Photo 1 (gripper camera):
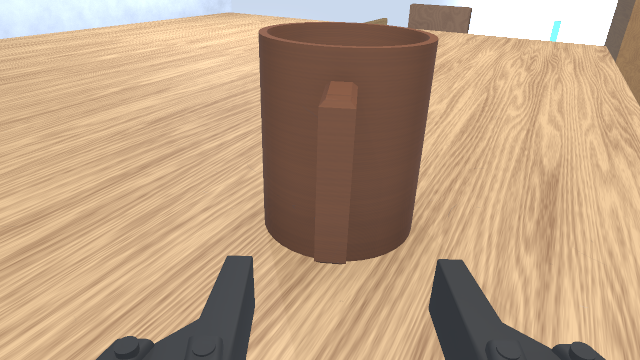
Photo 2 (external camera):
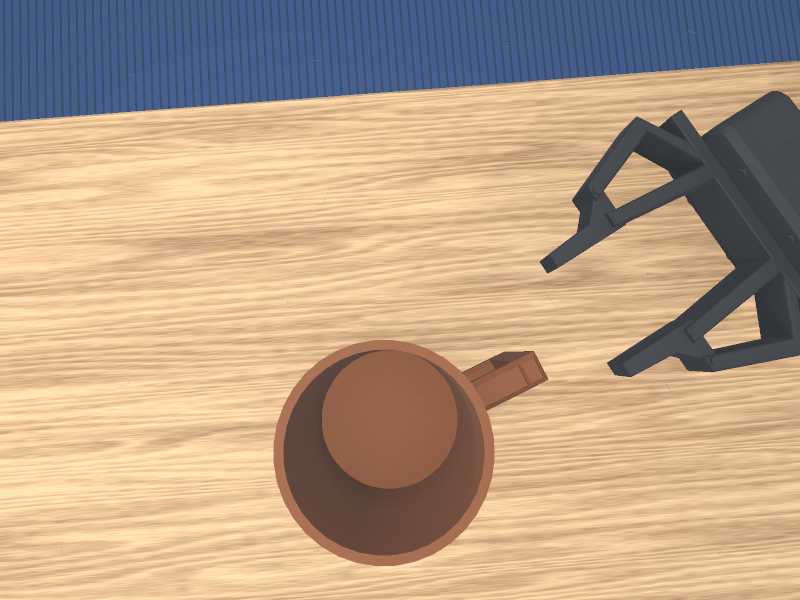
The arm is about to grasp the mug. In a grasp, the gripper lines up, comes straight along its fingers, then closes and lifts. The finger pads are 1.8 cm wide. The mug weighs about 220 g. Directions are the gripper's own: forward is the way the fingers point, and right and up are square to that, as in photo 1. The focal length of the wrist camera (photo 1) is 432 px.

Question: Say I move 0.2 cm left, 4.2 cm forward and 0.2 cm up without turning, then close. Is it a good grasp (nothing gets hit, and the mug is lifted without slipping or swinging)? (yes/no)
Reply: yes
